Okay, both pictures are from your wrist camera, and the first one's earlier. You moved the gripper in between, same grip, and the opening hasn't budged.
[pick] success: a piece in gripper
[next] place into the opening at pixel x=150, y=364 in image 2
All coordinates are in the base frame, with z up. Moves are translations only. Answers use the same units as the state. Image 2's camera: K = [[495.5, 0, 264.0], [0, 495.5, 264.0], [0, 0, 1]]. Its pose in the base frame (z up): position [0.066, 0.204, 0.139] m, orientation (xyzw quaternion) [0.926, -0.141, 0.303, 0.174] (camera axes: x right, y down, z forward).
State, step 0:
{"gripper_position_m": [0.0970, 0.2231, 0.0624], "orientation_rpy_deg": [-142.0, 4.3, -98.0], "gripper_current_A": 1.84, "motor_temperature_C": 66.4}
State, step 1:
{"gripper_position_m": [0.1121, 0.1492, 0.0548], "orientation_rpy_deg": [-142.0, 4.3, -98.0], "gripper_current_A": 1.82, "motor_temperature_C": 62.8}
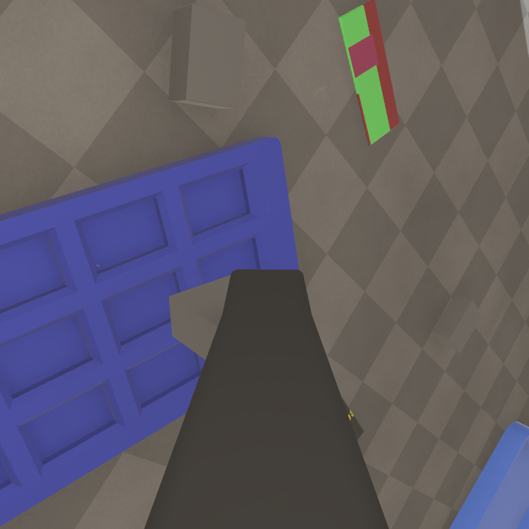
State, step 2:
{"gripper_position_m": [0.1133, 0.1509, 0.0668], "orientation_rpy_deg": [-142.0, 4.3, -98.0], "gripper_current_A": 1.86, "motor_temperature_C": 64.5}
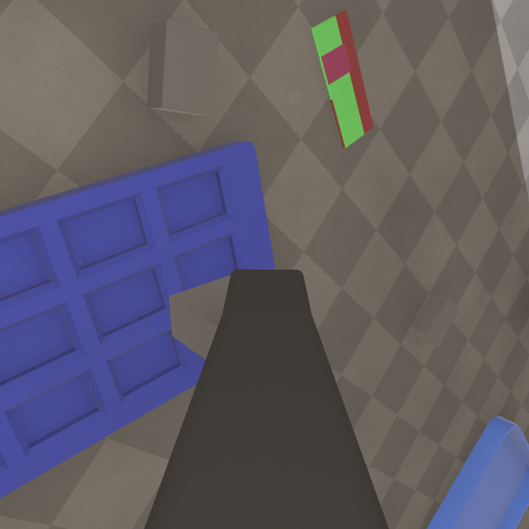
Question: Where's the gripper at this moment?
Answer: [0.1133, 0.1509, 0.0668]

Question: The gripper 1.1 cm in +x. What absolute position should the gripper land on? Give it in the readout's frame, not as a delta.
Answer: [0.1243, 0.1509, 0.0668]

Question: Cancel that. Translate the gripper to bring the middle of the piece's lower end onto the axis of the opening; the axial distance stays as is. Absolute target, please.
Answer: [0.1111, 0.1154, 0.0668]
